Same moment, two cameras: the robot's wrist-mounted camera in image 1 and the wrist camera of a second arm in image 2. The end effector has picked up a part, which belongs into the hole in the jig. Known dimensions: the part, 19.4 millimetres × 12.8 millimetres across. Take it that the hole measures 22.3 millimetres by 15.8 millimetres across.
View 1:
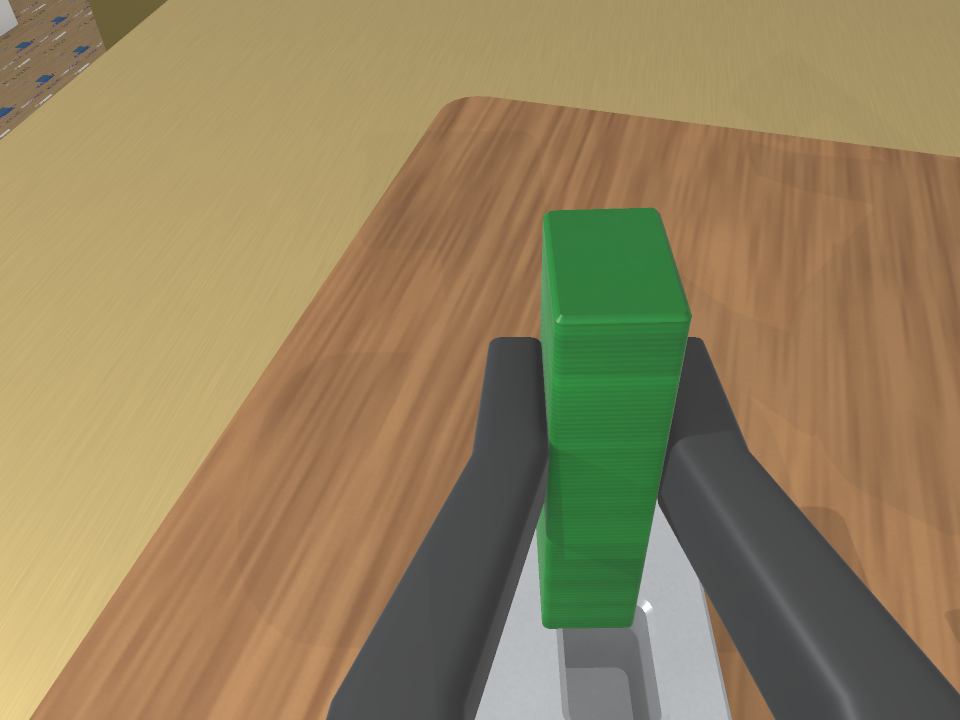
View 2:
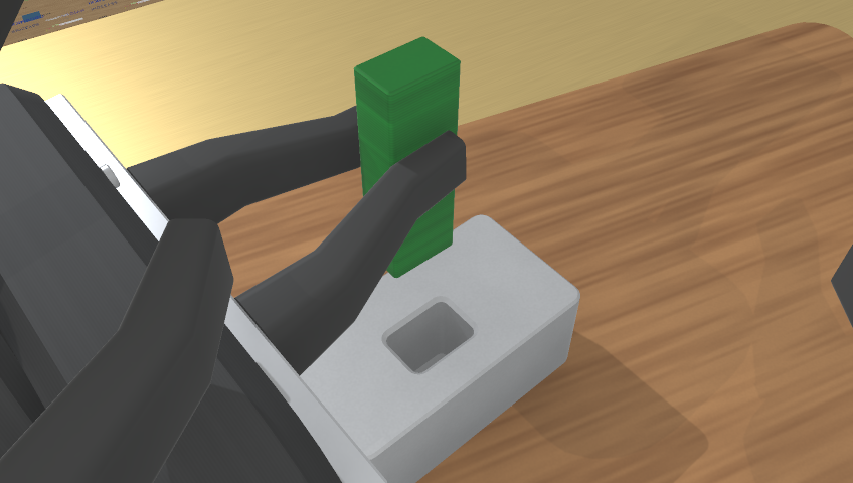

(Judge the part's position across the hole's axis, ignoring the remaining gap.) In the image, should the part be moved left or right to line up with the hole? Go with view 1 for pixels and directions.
Right
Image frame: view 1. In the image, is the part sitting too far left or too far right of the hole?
Left
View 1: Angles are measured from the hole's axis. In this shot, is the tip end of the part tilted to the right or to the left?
It's tilted to the right.
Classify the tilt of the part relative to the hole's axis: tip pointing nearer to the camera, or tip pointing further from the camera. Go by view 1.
nearer
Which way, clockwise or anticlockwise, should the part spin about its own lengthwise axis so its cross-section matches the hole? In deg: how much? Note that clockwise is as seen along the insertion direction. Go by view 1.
0°
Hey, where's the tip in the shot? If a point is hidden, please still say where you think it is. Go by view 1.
(581, 570)
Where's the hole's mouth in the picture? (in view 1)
(610, 659)
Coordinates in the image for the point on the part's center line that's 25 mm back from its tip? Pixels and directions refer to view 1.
(592, 461)
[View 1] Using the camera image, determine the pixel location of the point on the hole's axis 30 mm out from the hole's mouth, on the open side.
(630, 573)
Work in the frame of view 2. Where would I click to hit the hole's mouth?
(430, 333)
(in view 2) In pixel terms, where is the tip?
(409, 248)
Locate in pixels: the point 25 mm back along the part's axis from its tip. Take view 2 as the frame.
(408, 176)
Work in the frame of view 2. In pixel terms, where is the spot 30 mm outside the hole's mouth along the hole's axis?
(428, 267)
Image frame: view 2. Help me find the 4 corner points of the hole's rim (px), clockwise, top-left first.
(382, 337), (441, 296), (477, 329), (417, 373)
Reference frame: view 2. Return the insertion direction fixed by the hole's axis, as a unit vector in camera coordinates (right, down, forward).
[0.02, 0.65, 0.76]
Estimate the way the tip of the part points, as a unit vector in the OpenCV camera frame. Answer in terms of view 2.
[-0.01, 0.69, 0.72]
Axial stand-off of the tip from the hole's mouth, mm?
31.1 mm
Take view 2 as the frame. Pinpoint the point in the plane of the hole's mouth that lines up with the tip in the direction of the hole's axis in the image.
(413, 317)
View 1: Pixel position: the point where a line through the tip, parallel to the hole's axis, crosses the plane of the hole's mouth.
(567, 659)
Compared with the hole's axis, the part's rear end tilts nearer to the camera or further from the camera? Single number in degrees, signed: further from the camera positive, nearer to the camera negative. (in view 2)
3
